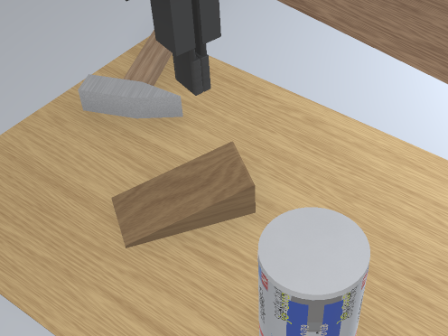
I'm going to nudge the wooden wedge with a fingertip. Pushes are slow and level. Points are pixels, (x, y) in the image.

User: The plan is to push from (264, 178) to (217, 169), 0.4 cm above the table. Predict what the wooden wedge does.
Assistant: It slides, and turns counterclockwise by about 25° (seen from above).
